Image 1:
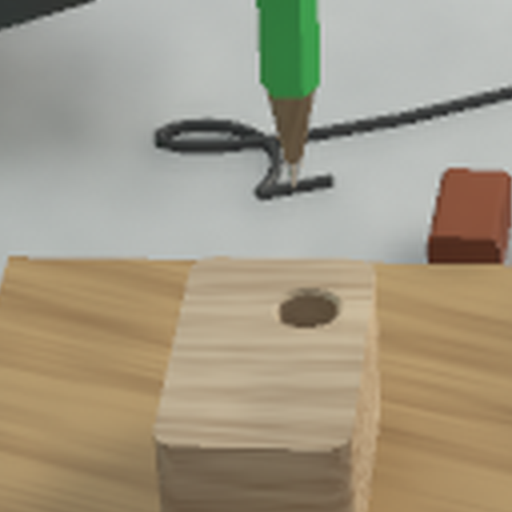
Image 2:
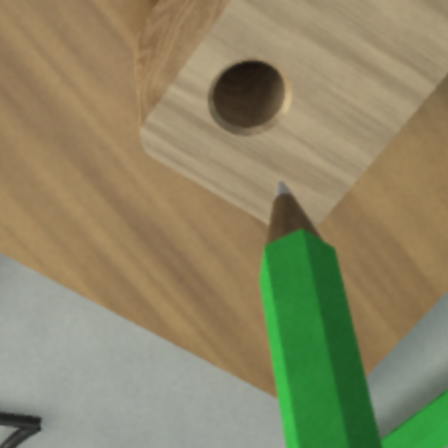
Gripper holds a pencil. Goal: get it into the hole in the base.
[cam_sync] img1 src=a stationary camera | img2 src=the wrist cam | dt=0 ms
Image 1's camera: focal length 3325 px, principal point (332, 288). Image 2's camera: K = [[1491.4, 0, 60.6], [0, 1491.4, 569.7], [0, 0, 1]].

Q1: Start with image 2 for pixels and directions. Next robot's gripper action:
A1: Shift the pencil 0.002 m to the left and 0.001 m further from the camera. Then push it straight in.
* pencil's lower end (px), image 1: (294, 183)
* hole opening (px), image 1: (307, 307)
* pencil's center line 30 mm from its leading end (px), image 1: (289, 43)
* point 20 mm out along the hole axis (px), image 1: (302, 219)
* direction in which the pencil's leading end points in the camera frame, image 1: [0.03, 0.82, 0.57]
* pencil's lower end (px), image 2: (280, 184)
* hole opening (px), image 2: (249, 97)
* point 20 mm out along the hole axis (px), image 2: (261, 161)
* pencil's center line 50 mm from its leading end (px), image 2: (321, 391)
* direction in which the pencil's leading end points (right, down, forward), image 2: [0.01, -0.69, 0.73]
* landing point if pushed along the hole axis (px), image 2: (262, 89)
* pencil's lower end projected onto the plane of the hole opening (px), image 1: (301, 314)
